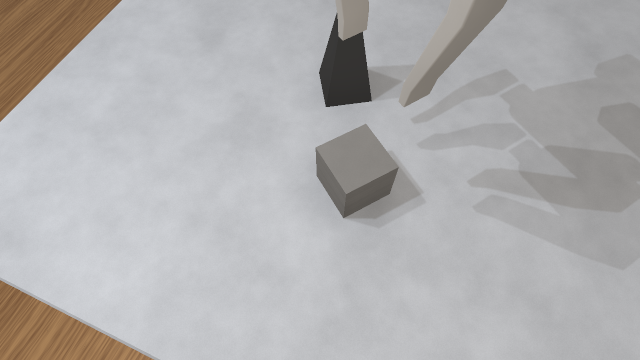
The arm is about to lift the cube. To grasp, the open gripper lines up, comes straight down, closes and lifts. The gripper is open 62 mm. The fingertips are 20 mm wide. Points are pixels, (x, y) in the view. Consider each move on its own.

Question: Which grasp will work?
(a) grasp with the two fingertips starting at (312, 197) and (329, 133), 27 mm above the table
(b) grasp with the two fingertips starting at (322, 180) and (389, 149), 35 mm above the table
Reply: (b)

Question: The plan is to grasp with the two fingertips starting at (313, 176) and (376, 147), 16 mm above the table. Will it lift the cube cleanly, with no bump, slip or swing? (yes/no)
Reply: yes

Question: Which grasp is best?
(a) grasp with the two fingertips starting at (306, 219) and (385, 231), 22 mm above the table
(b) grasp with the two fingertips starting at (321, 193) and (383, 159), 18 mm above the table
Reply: (b)

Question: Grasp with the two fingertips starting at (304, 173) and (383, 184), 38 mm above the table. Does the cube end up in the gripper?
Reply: No.

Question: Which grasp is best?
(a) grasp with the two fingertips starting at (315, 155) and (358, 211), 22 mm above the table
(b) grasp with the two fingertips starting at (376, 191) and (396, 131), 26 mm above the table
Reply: (a)

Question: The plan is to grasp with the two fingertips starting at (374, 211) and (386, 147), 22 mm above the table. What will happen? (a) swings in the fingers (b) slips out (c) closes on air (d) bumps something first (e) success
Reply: b

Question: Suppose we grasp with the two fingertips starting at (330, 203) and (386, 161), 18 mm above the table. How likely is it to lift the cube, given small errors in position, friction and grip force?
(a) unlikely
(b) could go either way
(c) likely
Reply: c

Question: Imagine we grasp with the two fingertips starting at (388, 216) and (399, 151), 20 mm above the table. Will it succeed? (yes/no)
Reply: no

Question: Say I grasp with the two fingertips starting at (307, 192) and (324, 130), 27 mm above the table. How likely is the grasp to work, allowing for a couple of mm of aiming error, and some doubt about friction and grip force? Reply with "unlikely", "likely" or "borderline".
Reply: unlikely

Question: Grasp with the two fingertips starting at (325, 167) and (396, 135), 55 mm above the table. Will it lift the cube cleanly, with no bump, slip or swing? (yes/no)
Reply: no

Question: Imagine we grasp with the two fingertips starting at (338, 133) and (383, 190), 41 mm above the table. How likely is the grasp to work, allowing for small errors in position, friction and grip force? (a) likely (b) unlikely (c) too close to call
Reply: a
